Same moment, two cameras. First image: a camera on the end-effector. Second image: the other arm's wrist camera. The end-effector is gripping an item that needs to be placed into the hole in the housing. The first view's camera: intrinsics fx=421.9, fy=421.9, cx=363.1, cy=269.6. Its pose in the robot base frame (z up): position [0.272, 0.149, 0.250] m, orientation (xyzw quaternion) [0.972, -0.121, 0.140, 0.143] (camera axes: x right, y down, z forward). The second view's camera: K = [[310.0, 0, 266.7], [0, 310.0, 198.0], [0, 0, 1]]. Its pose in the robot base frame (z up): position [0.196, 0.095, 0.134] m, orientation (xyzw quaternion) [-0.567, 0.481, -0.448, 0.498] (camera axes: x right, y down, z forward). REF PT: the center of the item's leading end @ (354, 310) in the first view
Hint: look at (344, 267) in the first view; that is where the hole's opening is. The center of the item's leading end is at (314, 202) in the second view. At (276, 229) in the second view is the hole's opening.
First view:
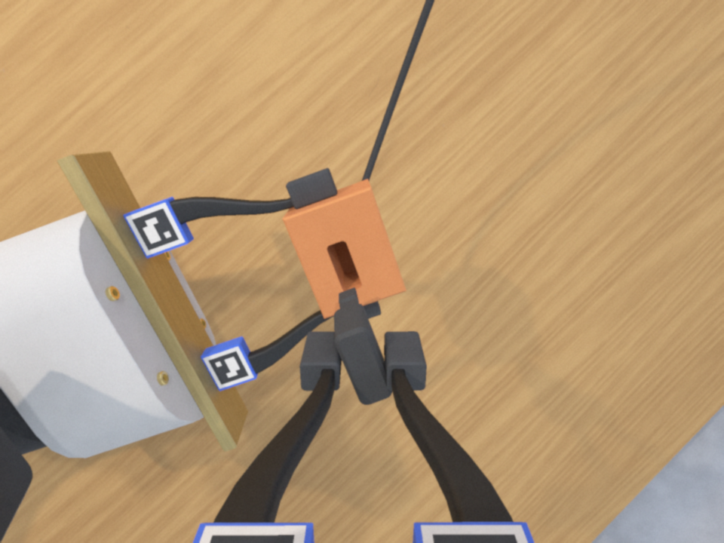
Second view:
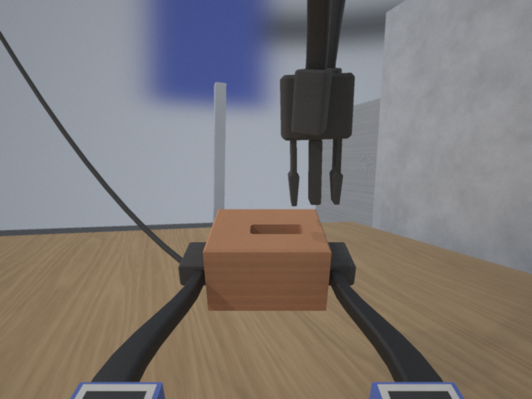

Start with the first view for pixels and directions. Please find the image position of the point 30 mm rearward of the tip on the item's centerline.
(361, 351)
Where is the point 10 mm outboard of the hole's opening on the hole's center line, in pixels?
(344, 276)
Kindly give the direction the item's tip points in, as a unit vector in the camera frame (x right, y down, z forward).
[-0.08, -0.27, 0.96]
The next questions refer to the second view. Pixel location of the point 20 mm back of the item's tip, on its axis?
(315, 142)
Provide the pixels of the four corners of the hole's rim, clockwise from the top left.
(250, 224), (302, 224), (304, 234), (249, 234)
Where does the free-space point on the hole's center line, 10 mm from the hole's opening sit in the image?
(277, 202)
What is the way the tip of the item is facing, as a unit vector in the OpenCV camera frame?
[0.03, 0.95, 0.32]
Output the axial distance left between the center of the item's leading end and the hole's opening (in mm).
10 mm
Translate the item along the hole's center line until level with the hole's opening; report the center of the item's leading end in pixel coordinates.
(312, 230)
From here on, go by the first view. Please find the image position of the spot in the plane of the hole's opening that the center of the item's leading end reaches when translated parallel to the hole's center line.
(354, 298)
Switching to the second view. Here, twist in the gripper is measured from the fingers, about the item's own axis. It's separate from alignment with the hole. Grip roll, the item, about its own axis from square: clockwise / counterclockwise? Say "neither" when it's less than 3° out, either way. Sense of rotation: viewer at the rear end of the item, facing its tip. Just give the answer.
Counterclockwise
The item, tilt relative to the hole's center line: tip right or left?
Right
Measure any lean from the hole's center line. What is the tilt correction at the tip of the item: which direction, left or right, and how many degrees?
Left, 2°
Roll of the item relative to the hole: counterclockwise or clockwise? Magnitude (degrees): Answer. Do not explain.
Counterclockwise, 1°
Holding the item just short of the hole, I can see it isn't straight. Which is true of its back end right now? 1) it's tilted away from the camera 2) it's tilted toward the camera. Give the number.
1
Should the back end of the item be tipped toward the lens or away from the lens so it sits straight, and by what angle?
Toward the lens, 3°
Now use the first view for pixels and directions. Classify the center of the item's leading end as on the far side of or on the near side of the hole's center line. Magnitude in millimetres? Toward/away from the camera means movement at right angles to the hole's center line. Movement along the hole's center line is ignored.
Far side, 12 mm
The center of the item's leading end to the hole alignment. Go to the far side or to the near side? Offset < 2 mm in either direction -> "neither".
Near side
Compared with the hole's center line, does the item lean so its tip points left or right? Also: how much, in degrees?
Left, 2°
